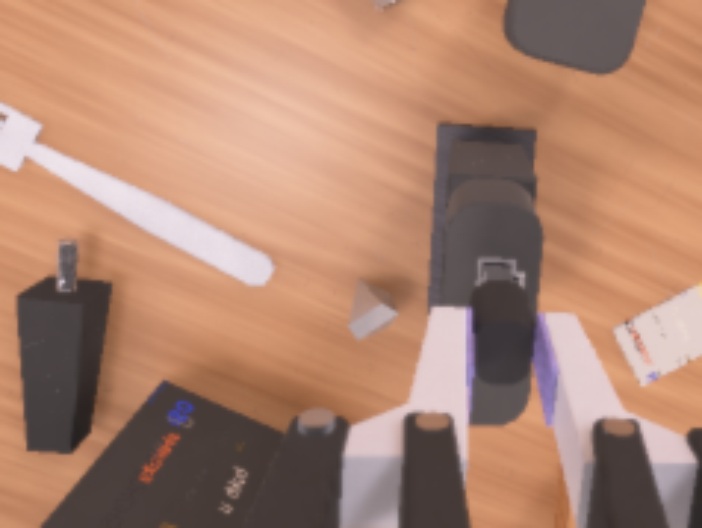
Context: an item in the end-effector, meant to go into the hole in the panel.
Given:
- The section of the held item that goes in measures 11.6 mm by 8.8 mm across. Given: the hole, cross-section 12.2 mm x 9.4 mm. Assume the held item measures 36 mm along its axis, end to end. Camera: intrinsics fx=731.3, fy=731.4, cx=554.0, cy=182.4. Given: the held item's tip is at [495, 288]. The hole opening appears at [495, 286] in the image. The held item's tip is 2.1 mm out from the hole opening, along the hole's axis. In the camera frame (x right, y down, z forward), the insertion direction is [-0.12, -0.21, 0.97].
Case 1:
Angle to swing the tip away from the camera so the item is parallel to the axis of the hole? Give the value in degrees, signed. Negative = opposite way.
0
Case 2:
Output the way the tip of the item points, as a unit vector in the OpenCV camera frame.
[-0.12, -0.22, 0.97]
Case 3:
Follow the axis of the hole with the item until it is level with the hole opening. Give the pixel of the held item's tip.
[495, 285]
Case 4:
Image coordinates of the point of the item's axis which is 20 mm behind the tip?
[499, 320]
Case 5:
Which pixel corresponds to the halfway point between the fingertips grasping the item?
[502, 334]
